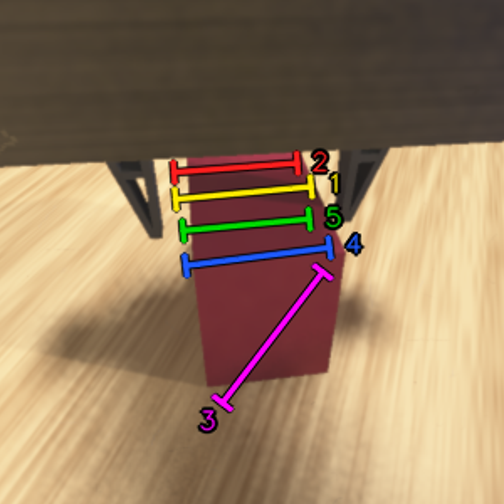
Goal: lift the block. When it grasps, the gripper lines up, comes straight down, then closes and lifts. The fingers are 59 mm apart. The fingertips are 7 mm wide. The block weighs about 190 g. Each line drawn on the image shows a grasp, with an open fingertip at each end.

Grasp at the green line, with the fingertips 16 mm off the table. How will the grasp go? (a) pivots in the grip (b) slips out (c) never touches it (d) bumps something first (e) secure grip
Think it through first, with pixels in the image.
Open fingertips: [183, 230] and [309, 219]
Way in: clear.
The fingers overlap it by 42 mm from their tips.
Width at the pads: 44 mm
Once gripped, the pads press on it head-on.
Weight: about 190 g
Center of mass: [252, 248], 34 mm horizontally from the middle of where it's gripped
The pads can hold that.
Answer: e
